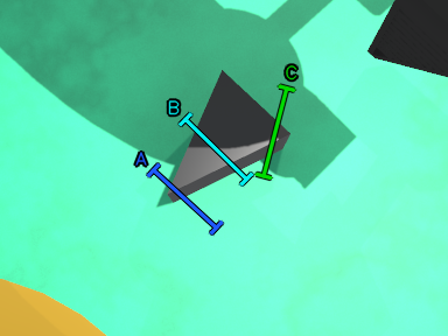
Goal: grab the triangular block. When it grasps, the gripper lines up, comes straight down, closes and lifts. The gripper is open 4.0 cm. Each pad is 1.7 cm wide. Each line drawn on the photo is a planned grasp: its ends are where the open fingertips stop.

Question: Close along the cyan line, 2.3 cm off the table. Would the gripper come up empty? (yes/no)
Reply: no
